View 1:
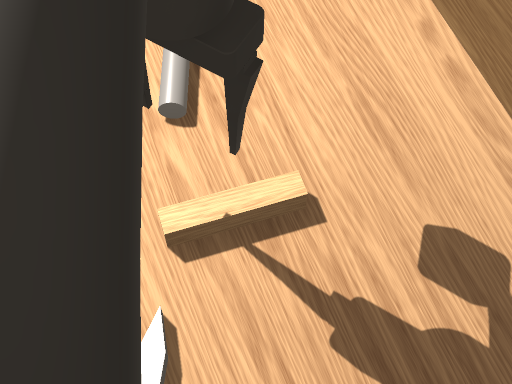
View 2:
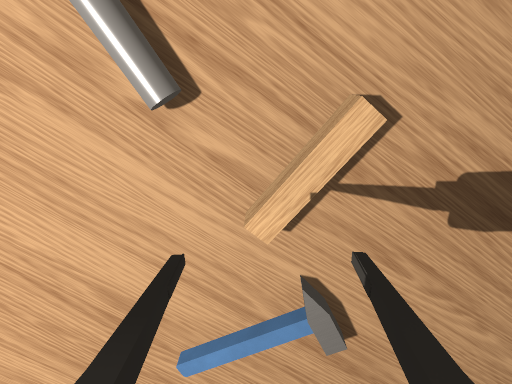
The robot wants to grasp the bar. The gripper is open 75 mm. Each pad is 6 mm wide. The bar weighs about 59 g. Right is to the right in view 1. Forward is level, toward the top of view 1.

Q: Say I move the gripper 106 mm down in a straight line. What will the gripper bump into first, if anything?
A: The bar
